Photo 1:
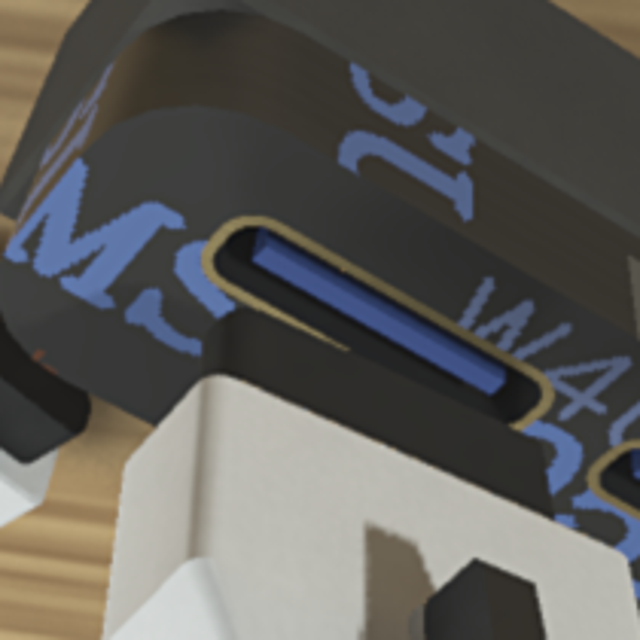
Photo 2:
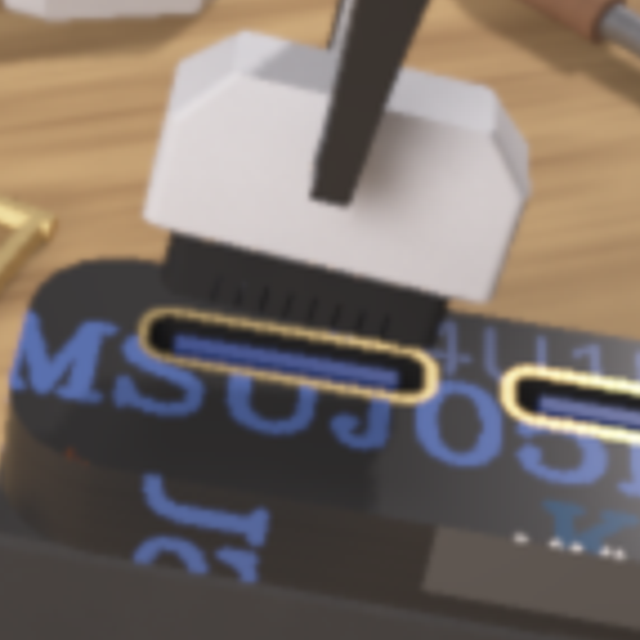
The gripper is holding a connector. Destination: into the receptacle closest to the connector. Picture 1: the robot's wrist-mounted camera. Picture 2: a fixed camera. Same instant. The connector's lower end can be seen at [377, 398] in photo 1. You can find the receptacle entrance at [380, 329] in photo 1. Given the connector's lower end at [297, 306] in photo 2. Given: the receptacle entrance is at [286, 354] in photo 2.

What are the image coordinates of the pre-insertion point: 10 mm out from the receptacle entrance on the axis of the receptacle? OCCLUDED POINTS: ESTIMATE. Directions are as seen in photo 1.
[372, 427]
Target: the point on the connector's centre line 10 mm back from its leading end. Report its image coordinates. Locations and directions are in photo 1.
[383, 509]
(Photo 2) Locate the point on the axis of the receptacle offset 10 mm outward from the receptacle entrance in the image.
[298, 286]
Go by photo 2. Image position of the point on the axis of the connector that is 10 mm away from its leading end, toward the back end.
[318, 234]
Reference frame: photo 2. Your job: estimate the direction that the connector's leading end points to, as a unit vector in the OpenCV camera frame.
[-0.16, 0.83, 0.53]
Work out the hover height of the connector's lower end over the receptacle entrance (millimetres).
7.1
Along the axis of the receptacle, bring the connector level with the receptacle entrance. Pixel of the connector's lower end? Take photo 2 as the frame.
[288, 354]
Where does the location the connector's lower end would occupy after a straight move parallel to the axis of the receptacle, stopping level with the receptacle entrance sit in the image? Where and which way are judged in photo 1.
[383, 329]
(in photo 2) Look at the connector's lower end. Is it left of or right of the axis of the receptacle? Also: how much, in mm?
0.2 mm right
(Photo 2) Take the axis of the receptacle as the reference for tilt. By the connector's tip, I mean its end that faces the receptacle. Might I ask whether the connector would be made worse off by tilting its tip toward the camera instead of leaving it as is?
Yes
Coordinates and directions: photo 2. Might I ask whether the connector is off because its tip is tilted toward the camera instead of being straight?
Yes
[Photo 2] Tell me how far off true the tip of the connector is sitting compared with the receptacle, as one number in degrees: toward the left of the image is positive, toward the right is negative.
5.1°
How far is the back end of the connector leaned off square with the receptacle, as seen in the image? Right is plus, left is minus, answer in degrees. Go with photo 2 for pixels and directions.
5.1°
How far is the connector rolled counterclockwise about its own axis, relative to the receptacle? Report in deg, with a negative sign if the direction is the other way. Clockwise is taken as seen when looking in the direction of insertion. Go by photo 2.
-0.1
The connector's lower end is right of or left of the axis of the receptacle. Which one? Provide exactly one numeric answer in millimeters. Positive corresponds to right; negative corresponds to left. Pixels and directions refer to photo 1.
0.2
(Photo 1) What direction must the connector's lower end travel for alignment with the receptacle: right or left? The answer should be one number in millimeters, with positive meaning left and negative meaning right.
0.2
